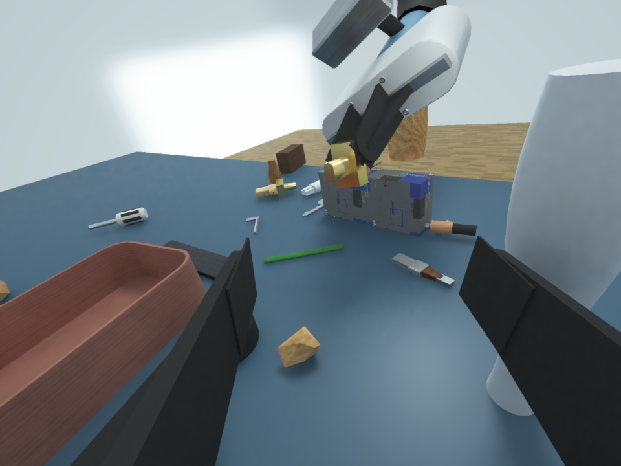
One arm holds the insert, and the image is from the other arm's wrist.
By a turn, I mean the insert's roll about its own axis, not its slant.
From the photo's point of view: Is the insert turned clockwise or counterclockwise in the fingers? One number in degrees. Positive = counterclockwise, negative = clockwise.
-18

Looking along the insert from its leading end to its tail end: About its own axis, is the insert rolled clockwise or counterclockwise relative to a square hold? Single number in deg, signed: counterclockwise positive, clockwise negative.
-18
